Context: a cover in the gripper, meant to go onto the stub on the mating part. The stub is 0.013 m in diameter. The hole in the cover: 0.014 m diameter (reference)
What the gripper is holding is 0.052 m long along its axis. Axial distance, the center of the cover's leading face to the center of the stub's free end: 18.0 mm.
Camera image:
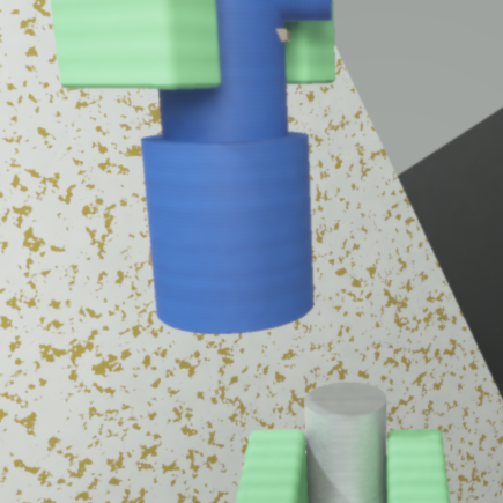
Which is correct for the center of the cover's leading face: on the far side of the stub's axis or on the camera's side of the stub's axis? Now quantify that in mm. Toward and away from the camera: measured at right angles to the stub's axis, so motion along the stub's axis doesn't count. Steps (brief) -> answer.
Leading end at (236, 308), stub at (345, 398)
Gap along the axis ≈ 18.0 mm
Pushed straight on, it lands at (244, 425)
Its miss has a component of 20.2 px towards the camera
Scale that way ≈ 2.92 px/mm
Offset = 20.2 / 2.92 = 6.9 mm
Answer: camera's side, 6.9 mm

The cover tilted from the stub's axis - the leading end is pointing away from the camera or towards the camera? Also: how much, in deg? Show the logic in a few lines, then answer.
Leading end at (236, 308)
30 mm back along its center line: (223, 87)
If it were straight, that would be at (223, 87)
The difference has a component of 0.0 px towards the camera
At about 0.62 px/mm, that's 0.0 / 0.62 = 0.0 mm
Its back end leans asin(0.0 / 30) = 0° that way
Answer: 0°

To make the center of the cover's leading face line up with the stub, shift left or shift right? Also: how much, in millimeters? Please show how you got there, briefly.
Leading end at (236, 308), stub at (345, 398)
Gap along the axis ≈ 18.0 mm
Pushed straight on, it lands at (244, 425)
Its miss has a component of 102.2 px left
Scale that way ≈ 6.64 px/mm
Offset = 102.2 / 6.64 = 15.4 mm
Answer: right, 15.4 mm

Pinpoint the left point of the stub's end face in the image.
(304, 401)

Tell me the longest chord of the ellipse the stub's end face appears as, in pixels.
82 px

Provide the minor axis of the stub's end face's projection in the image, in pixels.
35 px

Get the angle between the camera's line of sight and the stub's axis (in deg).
65°

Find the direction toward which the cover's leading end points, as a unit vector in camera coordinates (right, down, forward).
[0.01, 0.97, 0.26]

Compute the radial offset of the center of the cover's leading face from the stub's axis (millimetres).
16.9 mm
